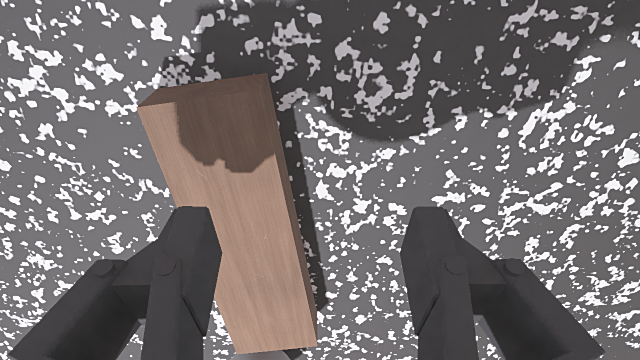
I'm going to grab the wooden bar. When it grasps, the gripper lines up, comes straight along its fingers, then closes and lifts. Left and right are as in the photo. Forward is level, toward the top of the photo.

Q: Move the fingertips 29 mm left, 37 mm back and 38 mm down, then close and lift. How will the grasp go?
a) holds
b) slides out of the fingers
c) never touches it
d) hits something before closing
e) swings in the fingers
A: a

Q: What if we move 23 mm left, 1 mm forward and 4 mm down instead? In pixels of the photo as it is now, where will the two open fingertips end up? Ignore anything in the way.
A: [146, 220] and [331, 220]

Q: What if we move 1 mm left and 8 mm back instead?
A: [216, 250] and [399, 250]
